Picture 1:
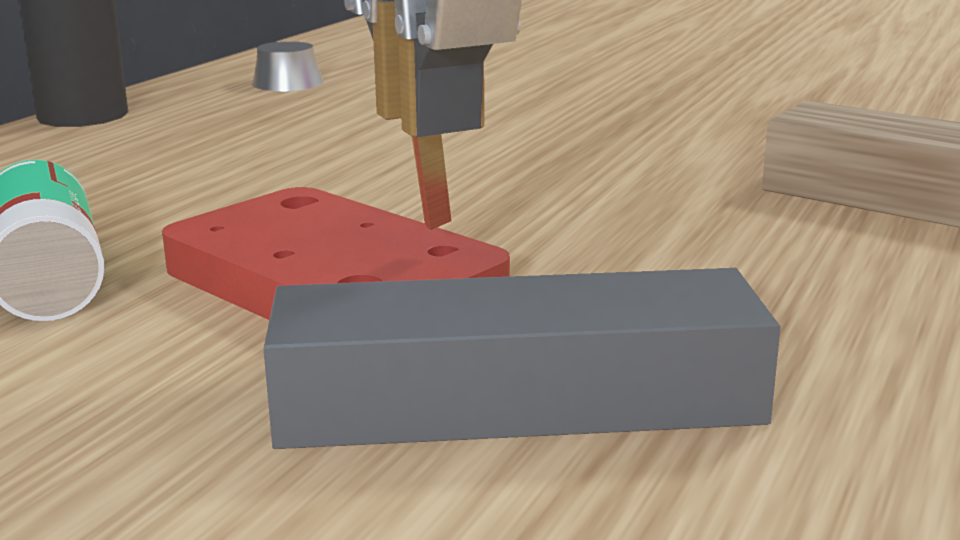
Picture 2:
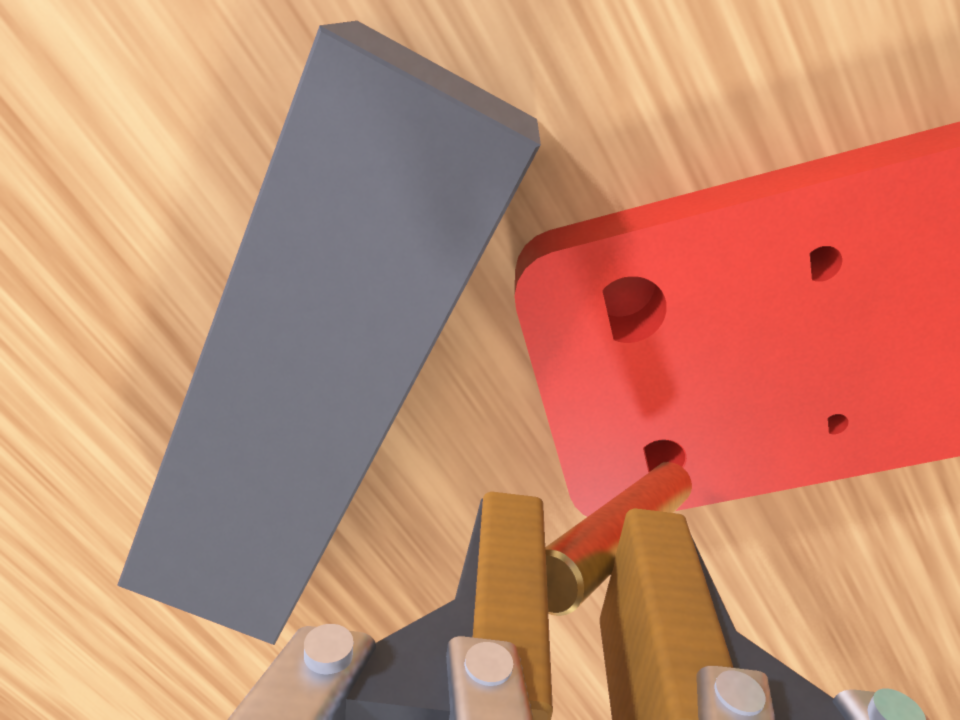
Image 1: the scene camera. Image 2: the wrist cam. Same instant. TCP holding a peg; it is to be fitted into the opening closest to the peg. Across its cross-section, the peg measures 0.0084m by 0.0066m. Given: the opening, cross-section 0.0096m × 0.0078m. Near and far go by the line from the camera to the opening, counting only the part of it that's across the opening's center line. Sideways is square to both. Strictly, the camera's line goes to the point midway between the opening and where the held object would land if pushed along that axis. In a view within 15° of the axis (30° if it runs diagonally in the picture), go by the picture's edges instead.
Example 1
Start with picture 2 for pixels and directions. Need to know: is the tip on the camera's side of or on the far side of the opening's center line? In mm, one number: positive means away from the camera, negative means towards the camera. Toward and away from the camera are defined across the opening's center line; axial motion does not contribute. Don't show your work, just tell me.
-2

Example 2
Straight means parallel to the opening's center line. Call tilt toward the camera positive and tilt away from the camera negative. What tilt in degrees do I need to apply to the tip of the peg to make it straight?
+29°

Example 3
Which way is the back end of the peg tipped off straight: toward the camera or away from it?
The back end is tipped toward the camera.

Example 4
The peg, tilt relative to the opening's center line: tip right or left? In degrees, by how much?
Right, 18°

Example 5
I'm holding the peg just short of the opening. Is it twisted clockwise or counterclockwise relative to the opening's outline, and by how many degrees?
Clockwise, 22 degrees.

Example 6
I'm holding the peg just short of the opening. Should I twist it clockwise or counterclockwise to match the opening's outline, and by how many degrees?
Counterclockwise, 22 degrees.
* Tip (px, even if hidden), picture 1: [438, 221]
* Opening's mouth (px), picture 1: [442, 250]
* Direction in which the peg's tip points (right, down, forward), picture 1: [0.05, 0.55, 0.83]
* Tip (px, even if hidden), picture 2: [670, 483]
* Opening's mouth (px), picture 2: [661, 459]
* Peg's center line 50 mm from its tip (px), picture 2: [571, 566]
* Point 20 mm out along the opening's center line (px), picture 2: [681, 522]
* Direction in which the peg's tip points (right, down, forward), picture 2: [0.49, -0.08, 0.87]
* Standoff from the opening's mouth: 10 mm
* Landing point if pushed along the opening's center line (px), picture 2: [661, 453]
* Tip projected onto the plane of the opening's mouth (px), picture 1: [438, 251]

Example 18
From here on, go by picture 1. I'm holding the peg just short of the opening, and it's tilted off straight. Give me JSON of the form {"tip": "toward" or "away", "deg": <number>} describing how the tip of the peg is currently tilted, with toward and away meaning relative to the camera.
{"tip": "away", "deg": 34}

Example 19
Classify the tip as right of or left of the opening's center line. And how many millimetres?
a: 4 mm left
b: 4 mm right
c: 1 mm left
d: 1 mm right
c

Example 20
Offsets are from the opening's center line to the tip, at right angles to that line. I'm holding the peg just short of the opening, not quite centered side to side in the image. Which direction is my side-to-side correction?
Rightward.
